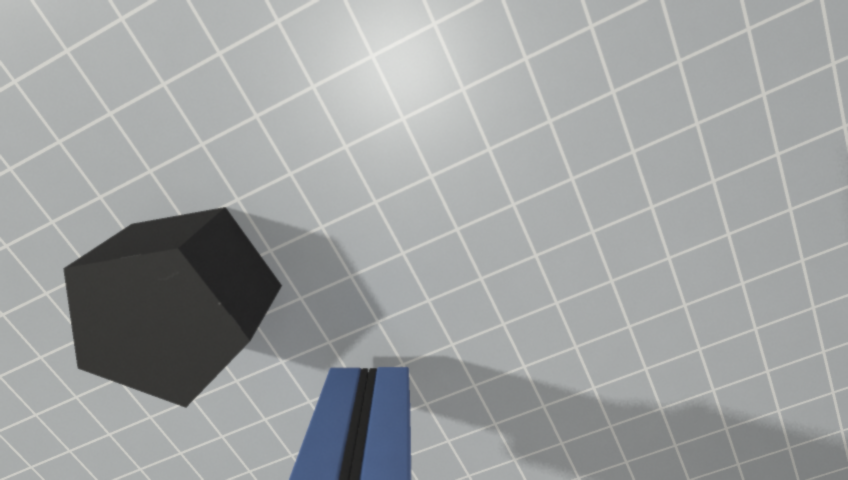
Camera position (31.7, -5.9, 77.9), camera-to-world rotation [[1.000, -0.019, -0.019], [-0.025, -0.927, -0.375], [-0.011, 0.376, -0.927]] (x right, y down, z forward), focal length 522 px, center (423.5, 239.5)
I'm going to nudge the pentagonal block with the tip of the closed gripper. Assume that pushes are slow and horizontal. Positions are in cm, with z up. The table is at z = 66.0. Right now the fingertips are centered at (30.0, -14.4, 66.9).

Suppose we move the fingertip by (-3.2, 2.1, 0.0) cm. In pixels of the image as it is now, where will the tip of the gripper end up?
(232, 319)

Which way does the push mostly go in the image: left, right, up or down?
left

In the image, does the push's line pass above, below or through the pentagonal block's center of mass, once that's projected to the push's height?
Through it

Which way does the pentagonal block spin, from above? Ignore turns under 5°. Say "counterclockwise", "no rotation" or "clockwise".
no rotation

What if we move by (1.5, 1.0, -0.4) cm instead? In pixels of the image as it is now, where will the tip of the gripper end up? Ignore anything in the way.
(427, 346)

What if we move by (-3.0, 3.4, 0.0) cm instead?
(231, 270)

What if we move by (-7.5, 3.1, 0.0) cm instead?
(44, 285)

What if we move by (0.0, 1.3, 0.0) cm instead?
(367, 344)
